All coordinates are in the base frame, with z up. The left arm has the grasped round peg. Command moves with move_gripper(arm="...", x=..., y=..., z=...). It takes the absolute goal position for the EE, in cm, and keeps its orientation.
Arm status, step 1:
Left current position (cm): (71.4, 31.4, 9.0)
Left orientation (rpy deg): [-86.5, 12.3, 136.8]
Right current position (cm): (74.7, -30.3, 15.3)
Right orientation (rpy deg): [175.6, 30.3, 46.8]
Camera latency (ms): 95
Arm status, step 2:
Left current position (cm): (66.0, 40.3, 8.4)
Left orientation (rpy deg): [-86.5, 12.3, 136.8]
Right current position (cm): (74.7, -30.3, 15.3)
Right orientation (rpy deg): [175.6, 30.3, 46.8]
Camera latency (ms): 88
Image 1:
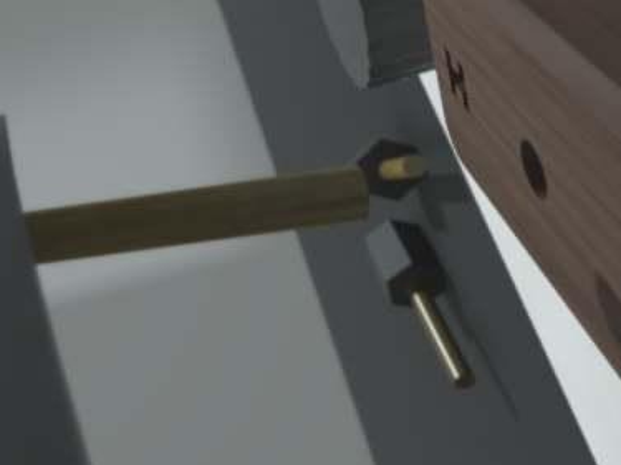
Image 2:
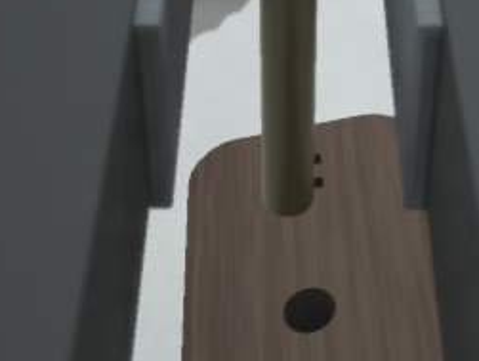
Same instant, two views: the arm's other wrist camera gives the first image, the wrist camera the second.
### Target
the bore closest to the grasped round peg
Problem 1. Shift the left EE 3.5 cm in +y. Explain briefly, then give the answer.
Now at (66.0, 40.3, 8.4)
Move by (0.0, 3.5, 0.0)
x: 66.0 + 0.0 = 66.0
y: 40.3 + 3.5 = 43.8
z: 8.4 + 0.0 = 8.4
So: move_gripper(arm="left", x=66.0, y=43.8, z=8.4)
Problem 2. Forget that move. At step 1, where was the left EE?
(71.4, 31.4, 9.0)
